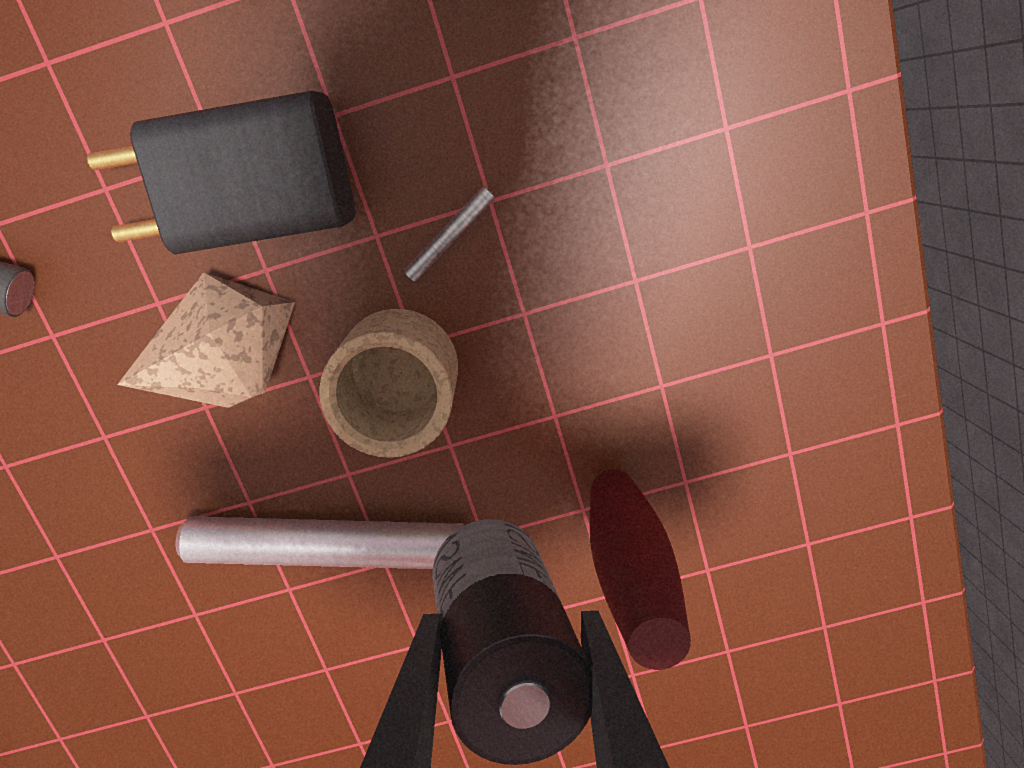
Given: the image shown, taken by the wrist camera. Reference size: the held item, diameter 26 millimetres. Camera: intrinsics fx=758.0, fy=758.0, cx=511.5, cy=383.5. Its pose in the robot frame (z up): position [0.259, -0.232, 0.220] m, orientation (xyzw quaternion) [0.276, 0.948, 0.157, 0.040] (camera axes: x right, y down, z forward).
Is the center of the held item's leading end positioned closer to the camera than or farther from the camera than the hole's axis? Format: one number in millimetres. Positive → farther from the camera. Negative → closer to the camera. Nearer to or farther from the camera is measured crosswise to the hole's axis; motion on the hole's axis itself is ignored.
24.8

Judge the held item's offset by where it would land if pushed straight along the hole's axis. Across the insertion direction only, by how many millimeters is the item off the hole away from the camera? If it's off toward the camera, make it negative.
+24.8 mm

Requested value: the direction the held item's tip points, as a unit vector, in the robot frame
[0.18, -0.01, -0.98]

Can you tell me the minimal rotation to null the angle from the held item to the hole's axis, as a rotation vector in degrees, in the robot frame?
[0, 10, 0]
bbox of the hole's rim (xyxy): [334, 348, 436, 443]

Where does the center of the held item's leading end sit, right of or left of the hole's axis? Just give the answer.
right

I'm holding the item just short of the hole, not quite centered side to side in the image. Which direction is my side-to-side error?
Rightward.
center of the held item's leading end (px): (487, 569)
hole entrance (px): (385, 397)

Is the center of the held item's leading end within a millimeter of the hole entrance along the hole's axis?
no

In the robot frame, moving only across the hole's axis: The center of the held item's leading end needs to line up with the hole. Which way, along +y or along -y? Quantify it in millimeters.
-y, 41.1 mm
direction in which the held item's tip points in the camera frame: [-0.16, -0.23, 0.96]
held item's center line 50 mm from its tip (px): (524, 702)

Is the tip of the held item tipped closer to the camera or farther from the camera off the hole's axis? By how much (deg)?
farther, 7 deg

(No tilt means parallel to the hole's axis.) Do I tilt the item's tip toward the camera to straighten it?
Yes.
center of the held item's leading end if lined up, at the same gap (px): (363, 449)
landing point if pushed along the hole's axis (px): (489, 501)
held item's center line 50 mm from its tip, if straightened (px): (481, 726)
